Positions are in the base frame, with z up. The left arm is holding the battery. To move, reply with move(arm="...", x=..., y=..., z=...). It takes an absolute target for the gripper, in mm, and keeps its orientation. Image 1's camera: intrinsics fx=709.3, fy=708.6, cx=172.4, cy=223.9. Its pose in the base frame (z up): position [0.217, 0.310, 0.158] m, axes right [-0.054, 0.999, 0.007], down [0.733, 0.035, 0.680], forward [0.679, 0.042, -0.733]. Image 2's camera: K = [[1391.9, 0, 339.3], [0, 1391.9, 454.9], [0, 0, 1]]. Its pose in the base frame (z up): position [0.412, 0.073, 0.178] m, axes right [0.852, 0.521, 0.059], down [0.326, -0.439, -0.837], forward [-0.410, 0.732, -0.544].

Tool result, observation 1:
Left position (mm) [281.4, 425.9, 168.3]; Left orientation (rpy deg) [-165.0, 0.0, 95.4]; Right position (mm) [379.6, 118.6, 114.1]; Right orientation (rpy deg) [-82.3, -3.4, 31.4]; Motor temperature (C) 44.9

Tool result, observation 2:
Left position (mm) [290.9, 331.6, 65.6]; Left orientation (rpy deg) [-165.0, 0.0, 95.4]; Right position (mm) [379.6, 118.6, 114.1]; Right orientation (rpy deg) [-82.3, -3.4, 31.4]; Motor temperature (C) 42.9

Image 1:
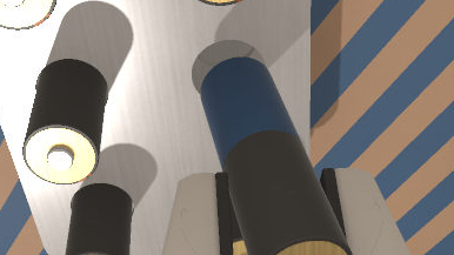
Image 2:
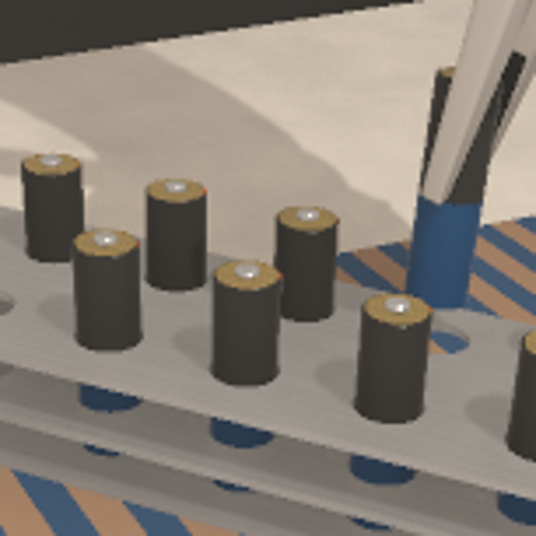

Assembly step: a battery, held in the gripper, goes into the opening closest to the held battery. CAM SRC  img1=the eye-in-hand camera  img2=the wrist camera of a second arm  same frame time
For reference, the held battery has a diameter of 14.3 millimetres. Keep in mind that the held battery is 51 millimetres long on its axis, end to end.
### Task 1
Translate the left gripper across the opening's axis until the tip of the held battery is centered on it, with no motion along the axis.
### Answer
move(arm="left", x=292.8, y=330.9, z=65.6)
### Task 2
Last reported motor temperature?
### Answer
42.9 C
